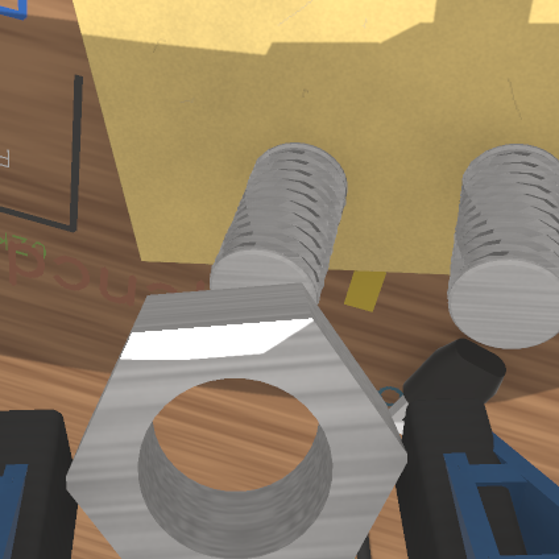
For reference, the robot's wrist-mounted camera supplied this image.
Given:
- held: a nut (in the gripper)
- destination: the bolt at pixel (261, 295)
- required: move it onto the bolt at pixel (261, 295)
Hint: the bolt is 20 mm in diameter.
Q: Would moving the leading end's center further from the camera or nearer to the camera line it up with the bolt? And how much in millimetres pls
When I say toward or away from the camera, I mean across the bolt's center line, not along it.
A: further, 22 mm
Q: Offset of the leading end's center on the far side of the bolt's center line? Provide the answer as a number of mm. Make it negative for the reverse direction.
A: -22
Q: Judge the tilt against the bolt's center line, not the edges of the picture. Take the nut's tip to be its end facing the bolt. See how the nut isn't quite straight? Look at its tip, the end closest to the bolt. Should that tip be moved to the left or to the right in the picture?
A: Right
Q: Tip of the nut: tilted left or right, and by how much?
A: Left by 6°
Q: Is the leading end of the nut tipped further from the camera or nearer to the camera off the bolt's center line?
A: further
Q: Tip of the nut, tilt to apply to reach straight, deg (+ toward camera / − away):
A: 31°
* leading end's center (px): (235, 414)
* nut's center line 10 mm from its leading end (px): (235, 445)
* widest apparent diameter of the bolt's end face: 104 px
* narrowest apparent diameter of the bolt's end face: 75 px
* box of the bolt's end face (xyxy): [211, 254, 312, 333]
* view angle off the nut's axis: 21°
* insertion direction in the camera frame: [0.25, -0.65, 0.72]
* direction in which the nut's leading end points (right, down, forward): [0.01, -0.23, 0.97]
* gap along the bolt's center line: 45 mm
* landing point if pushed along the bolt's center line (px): (305, 202)
